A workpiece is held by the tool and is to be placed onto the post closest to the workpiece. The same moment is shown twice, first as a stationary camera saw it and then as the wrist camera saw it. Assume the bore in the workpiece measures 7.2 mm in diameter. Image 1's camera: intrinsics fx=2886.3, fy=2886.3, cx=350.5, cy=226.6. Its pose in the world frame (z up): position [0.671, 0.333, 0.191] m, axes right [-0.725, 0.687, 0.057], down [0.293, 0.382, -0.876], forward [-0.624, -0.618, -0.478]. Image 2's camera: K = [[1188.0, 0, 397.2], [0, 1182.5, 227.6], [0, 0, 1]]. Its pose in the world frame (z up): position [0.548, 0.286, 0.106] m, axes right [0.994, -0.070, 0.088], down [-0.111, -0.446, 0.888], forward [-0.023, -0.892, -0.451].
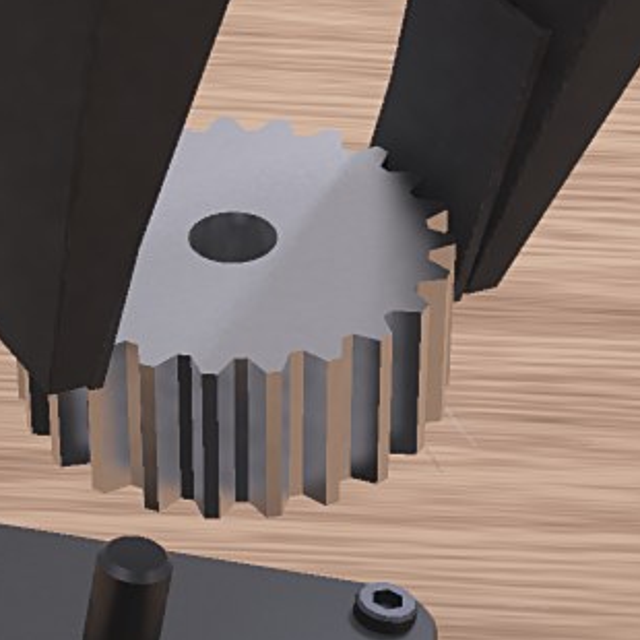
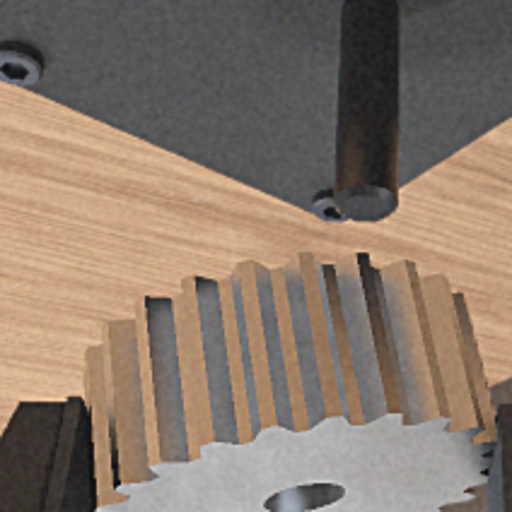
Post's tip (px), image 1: x=136, y=553
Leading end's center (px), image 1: x=234, y=378
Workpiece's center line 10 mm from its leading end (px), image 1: x=233, y=280
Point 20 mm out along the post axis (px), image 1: x=173, y=351
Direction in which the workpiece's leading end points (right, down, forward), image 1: [-0.02, 0.82, 0.57]
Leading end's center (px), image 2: x=281, y=350
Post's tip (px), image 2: x=365, y=209
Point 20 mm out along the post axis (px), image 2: x=360, y=396
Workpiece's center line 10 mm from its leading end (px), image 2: x=297, y=452
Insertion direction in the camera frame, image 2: [0.01, -0.85, 0.52]
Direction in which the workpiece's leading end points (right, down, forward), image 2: [-0.19, -0.85, 0.50]
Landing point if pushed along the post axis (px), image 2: x=290, y=210
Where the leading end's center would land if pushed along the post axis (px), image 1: x=204, y=529
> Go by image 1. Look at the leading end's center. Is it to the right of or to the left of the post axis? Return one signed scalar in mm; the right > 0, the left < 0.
5.3
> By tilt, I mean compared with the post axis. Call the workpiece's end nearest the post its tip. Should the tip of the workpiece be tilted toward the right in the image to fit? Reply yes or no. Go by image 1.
no
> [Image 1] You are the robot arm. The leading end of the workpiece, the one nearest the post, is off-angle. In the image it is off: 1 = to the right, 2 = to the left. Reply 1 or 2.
1
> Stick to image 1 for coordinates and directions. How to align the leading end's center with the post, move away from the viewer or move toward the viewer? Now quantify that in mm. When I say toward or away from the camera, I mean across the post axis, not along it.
Toward, 5.3 mm
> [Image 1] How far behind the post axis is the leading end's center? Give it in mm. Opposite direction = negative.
5.3
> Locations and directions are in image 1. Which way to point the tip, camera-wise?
Toward the camera.
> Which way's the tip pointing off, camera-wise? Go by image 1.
Away from the camera.
